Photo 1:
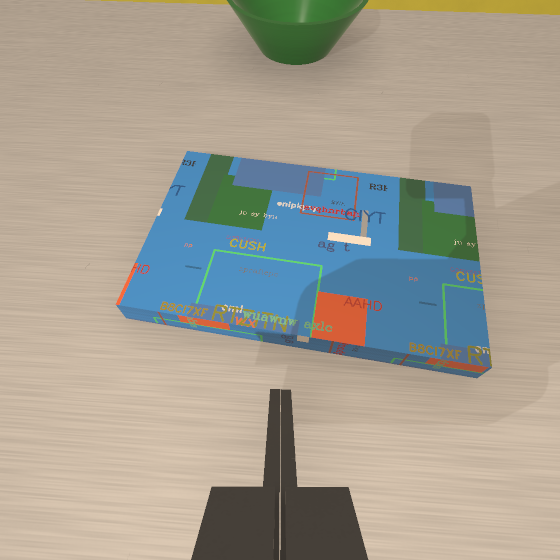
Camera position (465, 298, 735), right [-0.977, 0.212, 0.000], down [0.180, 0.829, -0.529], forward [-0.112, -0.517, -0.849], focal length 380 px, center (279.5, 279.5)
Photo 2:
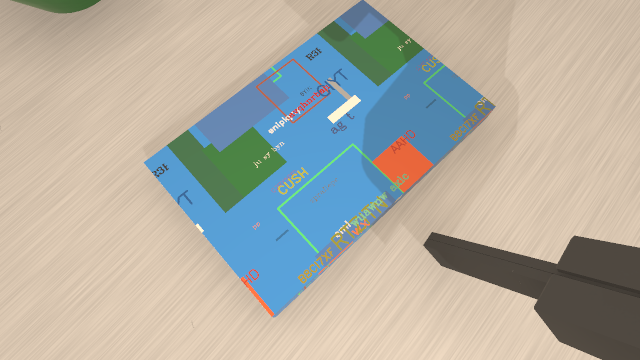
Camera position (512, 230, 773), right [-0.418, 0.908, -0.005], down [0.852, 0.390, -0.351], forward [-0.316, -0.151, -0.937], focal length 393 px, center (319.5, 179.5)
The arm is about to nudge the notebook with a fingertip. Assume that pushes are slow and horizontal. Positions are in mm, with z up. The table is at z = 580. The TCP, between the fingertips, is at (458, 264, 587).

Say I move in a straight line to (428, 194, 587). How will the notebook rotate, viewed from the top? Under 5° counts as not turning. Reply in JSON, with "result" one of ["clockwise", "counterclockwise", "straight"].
{"result": "straight"}
